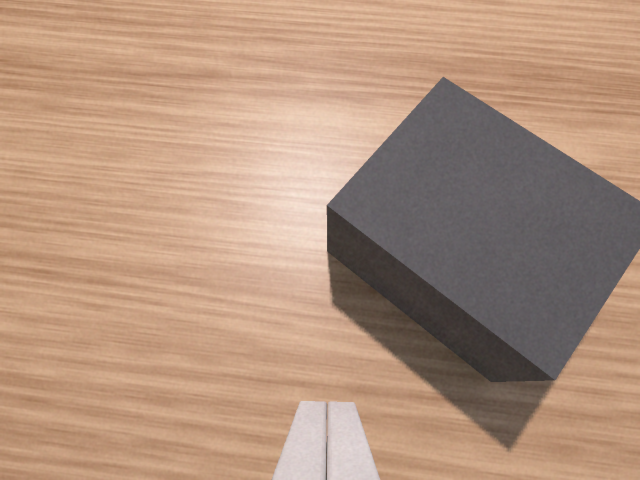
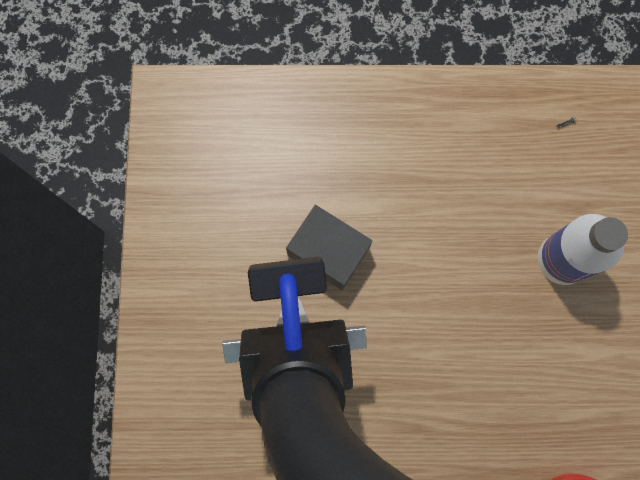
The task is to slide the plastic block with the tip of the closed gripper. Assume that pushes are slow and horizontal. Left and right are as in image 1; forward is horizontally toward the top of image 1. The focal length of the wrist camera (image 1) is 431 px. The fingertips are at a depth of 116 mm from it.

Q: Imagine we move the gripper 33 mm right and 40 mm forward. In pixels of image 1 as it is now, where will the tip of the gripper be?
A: (436, 272)

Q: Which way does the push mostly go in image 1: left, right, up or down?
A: up

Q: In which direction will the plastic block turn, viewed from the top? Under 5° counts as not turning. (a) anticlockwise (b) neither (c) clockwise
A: b
